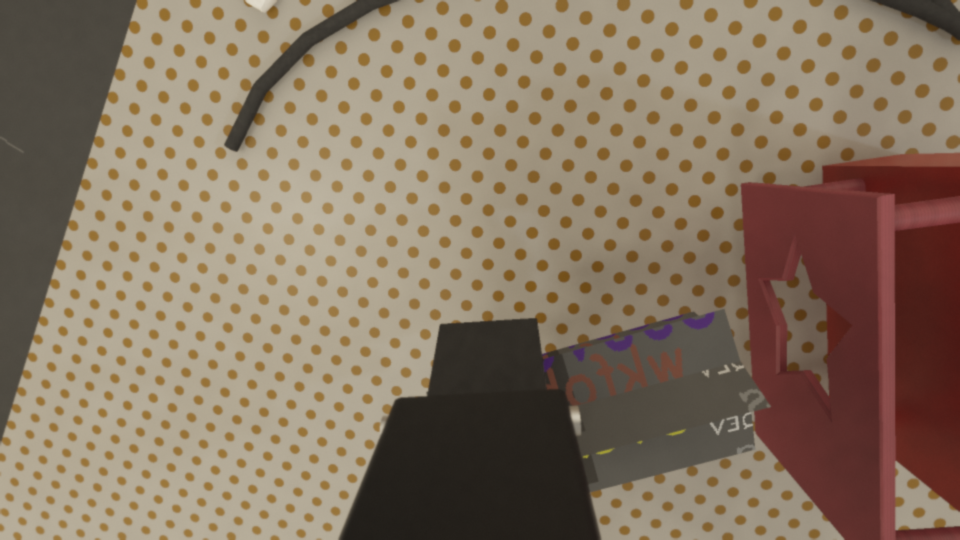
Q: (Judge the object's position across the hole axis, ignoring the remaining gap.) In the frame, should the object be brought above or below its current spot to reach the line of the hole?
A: Above
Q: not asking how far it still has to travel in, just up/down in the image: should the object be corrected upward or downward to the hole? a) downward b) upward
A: b
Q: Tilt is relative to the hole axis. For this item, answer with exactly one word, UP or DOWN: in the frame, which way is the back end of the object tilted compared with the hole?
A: DOWN
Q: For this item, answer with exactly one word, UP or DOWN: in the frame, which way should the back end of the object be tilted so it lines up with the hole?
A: UP
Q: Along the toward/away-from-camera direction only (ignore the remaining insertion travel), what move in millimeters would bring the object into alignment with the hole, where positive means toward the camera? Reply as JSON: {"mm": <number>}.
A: {"mm": -8.0}
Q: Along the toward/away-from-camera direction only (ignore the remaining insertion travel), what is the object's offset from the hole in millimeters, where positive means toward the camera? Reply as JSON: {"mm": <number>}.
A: {"mm": 8.0}
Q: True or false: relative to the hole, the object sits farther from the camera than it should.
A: False
